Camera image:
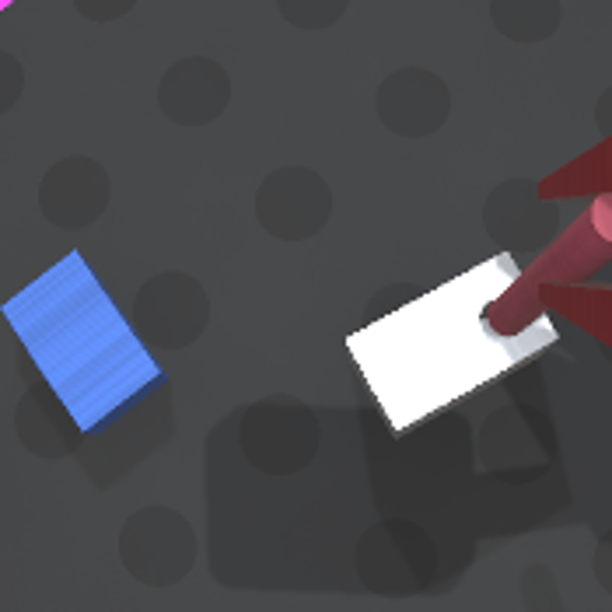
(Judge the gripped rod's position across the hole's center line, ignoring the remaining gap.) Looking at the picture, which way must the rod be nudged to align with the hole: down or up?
Up

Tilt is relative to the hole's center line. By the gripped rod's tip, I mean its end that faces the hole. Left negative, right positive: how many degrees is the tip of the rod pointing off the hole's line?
-6.0°

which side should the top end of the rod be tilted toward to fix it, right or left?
left

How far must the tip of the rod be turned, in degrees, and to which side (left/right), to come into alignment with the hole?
6.0 degrees, right
